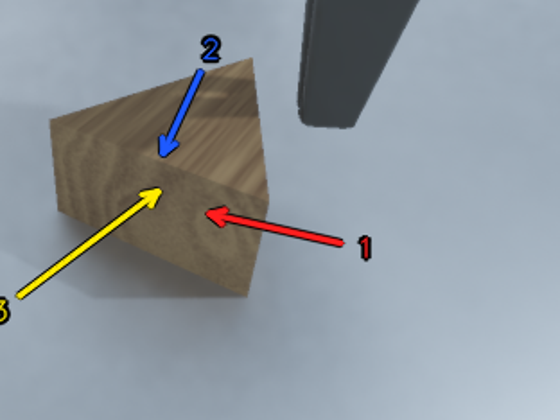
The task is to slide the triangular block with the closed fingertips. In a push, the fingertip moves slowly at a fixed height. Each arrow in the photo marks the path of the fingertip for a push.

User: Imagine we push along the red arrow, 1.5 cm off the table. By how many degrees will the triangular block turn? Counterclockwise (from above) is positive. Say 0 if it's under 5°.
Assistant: -23
